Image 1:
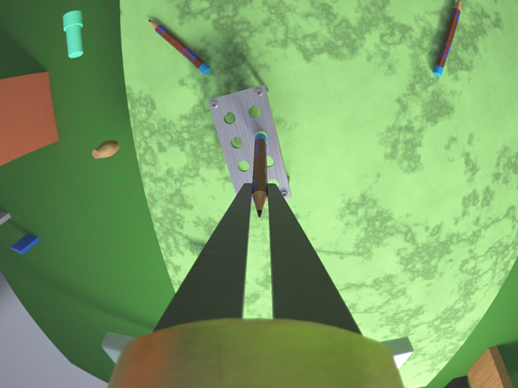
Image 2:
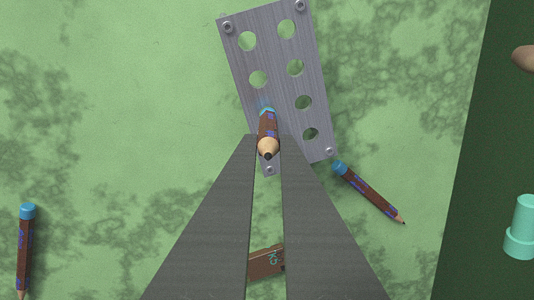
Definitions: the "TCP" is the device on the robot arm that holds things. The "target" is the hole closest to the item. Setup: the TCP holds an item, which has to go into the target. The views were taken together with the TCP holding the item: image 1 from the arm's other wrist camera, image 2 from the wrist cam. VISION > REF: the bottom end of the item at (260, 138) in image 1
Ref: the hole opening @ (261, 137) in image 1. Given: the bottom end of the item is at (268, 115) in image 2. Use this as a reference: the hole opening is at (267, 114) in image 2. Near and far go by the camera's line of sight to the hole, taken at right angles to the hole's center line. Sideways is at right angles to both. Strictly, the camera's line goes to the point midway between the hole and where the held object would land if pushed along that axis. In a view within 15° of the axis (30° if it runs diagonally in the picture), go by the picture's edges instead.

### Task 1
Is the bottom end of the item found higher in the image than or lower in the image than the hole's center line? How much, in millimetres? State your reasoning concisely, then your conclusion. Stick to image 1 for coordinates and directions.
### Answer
Leading end at (260, 138), hole at (261, 137)
Gap along the axis ≈ 2.7 mm
Pushed straight in, it lands at (261, 137)
Its miss has a component of 0.3 px down in the image
Scale that way ≈ 1.07 px/mm
Offset = 0.3 / 1.07 = 0.3 mm
=> lower, 0.3 mm
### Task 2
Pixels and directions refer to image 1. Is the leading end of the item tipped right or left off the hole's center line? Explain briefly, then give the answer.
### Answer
Leading end at (260, 138)
50 mm back along its center line: (260, 167)
If it were straight, that would be at (248, 153)
The difference has a component of 11.1 px right
At about 1.36 px/mm, that's 11.1 / 1.36 = 8.2 mm
Its tail end leans asin(8.2 / 50) = 9° that way, so its leading end points left
=> left
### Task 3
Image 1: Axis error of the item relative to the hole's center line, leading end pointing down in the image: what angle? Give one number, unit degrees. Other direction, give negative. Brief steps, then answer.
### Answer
Leading end at (260, 138)
50 mm back along its center line: (260, 167)
If it were straight, that would be at (248, 153)
The difference has a component of 14.6 px down in the image
At about 1.31 px/mm, that's 14.6 / 1.31 = 11.1 mm
Its tail end leans asin(11.1 / 50) = 13° that way, so its leading end points up in the image
=> -13
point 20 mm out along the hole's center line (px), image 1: (257, 142)
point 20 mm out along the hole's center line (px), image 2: (273, 126)
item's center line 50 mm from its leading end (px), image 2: (268, 131)
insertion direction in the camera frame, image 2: [-0.16, -0.45, 0.88]
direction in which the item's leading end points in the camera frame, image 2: [0.01, -0.25, 0.97]
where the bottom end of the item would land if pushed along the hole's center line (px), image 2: (267, 113)
